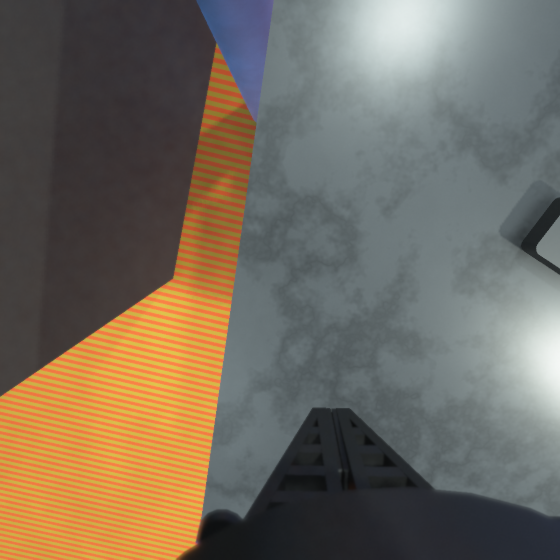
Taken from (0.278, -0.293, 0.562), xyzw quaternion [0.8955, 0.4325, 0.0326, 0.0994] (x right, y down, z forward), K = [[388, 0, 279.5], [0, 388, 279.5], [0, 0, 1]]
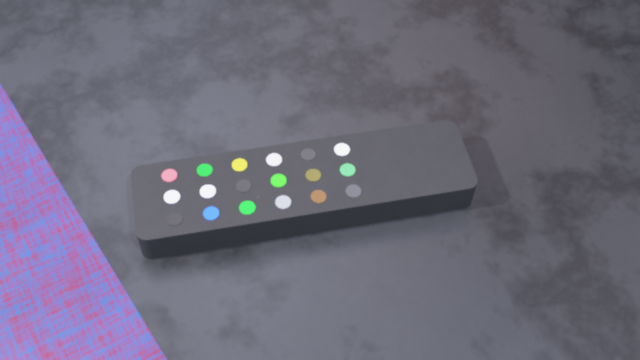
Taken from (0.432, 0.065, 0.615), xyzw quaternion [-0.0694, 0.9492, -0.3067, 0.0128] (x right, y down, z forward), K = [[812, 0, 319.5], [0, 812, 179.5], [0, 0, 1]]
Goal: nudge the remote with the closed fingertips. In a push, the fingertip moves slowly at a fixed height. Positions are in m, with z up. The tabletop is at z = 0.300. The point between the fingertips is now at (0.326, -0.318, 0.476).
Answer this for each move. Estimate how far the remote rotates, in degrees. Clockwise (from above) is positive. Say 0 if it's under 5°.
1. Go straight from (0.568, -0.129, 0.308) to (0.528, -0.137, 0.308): 0
